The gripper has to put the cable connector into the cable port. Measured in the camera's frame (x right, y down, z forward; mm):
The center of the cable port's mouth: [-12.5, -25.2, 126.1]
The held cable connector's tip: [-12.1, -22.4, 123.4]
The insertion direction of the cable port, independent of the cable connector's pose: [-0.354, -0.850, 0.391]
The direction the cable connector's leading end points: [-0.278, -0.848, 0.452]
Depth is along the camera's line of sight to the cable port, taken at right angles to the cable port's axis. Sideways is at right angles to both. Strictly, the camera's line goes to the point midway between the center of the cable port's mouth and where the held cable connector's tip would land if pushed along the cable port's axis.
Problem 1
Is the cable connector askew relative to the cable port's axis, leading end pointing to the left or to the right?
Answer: right
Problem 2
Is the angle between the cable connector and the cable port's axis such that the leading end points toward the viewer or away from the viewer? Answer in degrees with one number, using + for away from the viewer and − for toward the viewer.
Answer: +4
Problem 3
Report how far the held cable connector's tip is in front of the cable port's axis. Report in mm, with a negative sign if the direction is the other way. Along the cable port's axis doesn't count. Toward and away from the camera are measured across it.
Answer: +1.4
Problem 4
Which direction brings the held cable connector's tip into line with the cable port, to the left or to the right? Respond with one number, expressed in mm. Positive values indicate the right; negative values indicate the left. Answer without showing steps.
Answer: +0.7
